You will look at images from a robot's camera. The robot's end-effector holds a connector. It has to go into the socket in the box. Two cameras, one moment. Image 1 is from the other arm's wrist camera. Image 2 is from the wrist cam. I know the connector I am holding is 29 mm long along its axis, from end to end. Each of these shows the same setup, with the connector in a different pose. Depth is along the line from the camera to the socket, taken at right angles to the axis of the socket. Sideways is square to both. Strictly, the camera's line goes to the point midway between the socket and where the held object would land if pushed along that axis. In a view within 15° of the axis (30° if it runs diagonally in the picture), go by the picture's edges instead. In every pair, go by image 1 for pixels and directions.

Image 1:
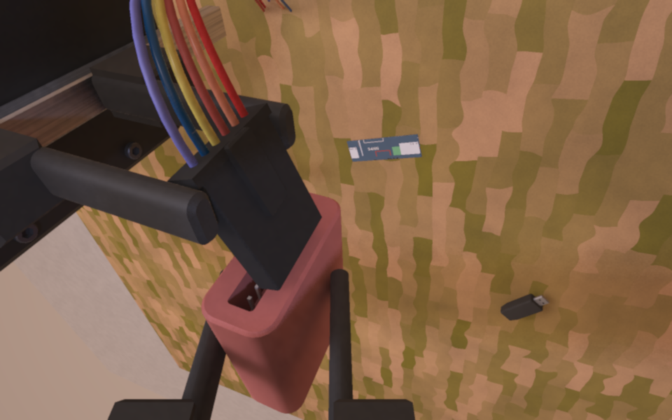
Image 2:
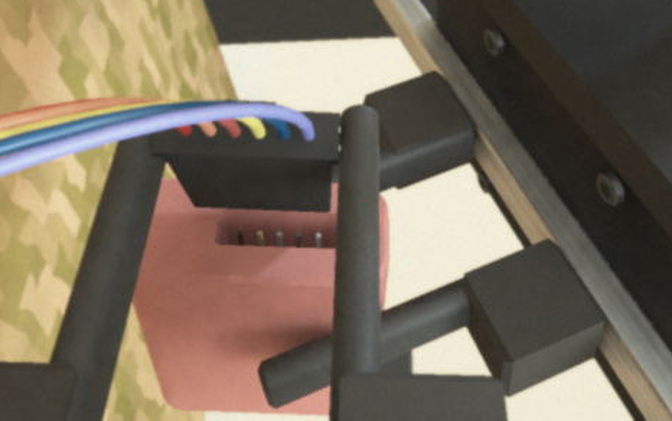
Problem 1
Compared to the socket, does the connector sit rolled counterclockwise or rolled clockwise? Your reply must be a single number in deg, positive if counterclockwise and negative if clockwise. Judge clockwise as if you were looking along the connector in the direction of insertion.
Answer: 0
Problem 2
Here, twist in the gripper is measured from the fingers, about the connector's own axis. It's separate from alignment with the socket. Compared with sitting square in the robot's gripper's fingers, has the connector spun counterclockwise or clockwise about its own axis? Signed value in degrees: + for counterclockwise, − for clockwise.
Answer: -1
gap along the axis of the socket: 2.3 mm

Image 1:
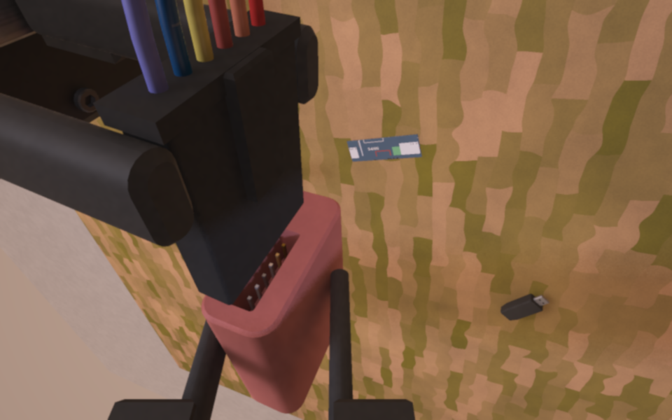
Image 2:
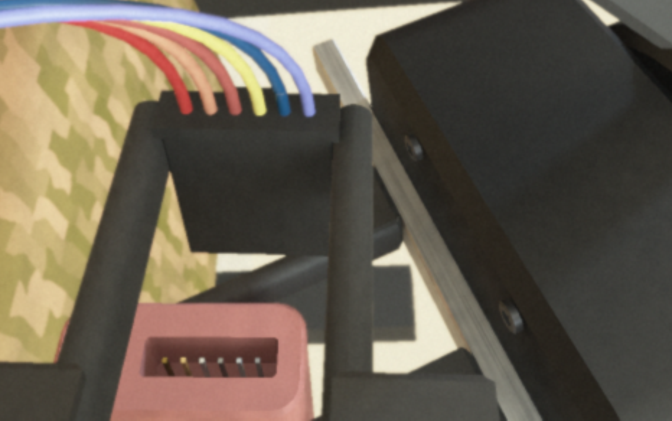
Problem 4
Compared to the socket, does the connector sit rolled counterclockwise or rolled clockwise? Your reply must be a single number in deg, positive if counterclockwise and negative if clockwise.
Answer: -1
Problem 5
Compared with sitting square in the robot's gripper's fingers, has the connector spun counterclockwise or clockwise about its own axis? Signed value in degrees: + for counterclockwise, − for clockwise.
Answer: 0
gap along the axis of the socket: 22.7 mm
